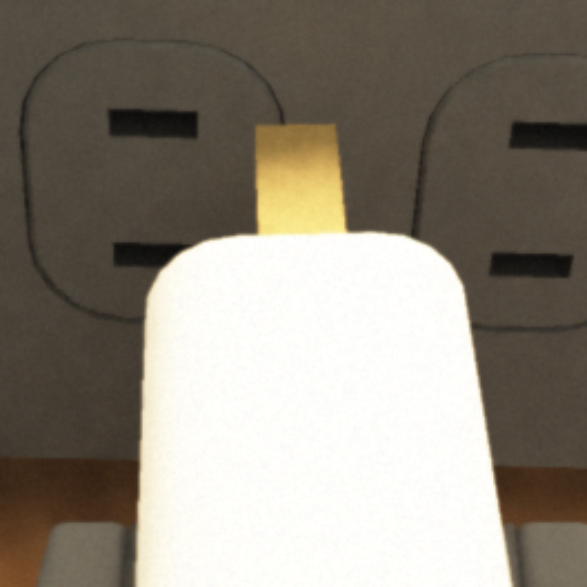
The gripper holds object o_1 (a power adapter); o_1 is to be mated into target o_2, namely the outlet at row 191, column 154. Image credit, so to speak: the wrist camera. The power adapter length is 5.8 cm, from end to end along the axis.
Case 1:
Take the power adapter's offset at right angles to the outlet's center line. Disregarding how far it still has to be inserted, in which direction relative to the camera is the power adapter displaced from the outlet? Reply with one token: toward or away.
toward
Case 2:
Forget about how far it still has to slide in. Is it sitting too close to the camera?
Yes
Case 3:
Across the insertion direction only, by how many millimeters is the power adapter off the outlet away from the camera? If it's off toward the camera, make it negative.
-3 mm
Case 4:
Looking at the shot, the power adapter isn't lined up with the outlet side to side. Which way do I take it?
Left
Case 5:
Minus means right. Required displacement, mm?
12 mm
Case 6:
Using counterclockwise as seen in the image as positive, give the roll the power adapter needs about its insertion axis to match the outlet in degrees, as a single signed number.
-3
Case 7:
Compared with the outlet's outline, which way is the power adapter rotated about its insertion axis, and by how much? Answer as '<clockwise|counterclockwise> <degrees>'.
counterclockwise 3
